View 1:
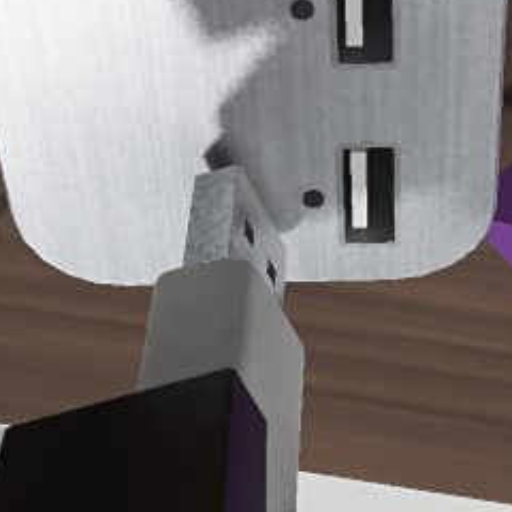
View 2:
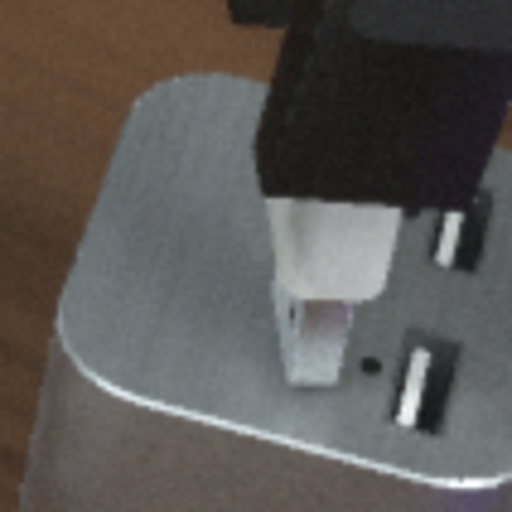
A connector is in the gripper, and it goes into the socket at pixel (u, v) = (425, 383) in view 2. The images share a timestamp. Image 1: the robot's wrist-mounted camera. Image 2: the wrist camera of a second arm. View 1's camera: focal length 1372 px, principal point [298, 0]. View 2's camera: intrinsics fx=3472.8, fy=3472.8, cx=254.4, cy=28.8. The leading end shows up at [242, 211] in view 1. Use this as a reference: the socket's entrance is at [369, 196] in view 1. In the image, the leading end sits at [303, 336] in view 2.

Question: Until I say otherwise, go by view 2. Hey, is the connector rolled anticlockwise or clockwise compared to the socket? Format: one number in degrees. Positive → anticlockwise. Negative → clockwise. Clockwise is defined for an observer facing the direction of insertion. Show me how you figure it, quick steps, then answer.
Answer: Across its leading end, its midline runs from [278, 336] to [327, 337]
Matched to the socket, that would run from [279, 330] to [327, 342]
So it's rolled about 18° anticlockwise
=> 18
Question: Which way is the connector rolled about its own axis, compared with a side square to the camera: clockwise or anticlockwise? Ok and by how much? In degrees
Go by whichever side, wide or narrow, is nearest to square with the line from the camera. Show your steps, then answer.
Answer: Across its leading end, its midline runs from [278, 336] to [327, 337]
Square to the camera, that would run from [279, 331] to [327, 342]
So it's rolled about 16° anticlockwise
=> anticlockwise, 16°
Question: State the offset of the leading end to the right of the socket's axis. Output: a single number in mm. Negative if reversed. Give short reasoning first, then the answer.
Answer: Leading end at [303, 336], socket at [425, 383]
Gap along the axis ≈ 1.6 mm
Pushed straight in, it lands at [300, 348]
Its miss has a component of 129.9 px to the left
Scale that way ≈ 11.02 px/mm
Offset = 129.9 / 11.02 = 11.8 mm
=> -11.8
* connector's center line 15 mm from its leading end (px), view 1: [228, 343]
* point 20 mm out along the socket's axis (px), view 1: [375, 369]
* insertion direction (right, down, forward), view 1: [0.01, -0.59, 0.81]
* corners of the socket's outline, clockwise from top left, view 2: [411, 330], [461, 344], [440, 436], [388, 422]
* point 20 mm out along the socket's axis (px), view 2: [473, 224]
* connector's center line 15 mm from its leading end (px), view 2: [328, 219]
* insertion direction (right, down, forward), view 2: [-0.18, 0.75, 0.63]
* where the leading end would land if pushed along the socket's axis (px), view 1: [242, 199]
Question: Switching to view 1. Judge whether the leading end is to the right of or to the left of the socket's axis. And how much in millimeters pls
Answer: left, 11.8 mm
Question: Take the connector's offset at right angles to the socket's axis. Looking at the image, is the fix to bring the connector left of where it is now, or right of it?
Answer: The fix is to bring it right.
